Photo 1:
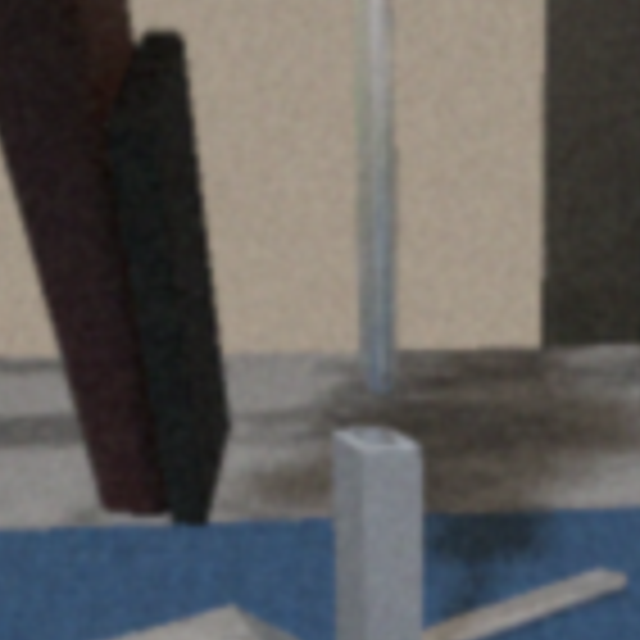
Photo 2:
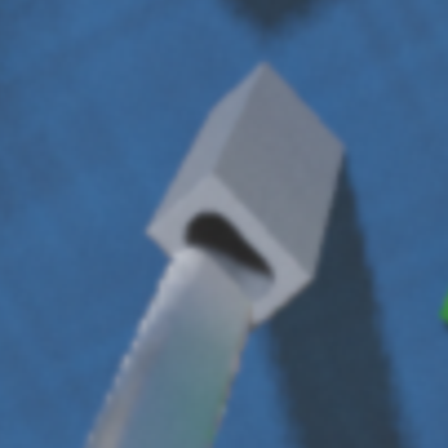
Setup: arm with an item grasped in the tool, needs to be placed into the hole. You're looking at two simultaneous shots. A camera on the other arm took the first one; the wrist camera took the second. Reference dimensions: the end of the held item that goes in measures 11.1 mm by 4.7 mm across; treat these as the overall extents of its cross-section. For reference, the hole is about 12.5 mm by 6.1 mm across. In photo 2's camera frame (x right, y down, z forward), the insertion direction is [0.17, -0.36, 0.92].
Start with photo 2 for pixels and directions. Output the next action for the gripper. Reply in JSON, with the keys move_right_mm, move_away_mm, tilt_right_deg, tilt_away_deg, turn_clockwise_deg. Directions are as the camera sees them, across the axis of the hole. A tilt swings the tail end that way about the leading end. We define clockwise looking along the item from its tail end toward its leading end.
{"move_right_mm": 0.3, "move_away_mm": -0.5, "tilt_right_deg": 0, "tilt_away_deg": 0, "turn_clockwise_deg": 0}

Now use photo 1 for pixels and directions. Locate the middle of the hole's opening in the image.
[375, 437]

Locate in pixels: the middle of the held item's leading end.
[378, 388]

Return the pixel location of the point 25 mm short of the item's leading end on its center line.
[376, 243]

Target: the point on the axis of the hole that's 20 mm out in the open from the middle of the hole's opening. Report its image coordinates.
[374, 323]

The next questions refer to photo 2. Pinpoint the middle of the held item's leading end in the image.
[216, 280]

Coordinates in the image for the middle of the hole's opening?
[228, 256]

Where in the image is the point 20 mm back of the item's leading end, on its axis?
[194, 337]

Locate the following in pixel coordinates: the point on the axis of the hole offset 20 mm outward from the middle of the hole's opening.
[208, 309]

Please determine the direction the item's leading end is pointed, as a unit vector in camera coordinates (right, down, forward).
[0.17, -0.36, 0.92]

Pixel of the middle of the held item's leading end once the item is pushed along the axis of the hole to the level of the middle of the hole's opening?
[224, 259]

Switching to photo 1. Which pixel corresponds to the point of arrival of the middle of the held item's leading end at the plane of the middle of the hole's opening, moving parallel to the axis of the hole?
[379, 437]
